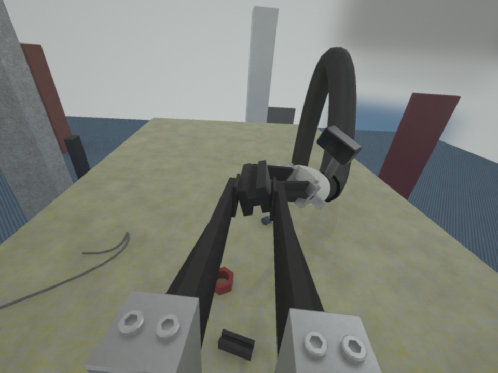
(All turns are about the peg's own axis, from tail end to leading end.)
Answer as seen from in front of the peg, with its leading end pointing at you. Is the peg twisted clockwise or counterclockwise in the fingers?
clockwise
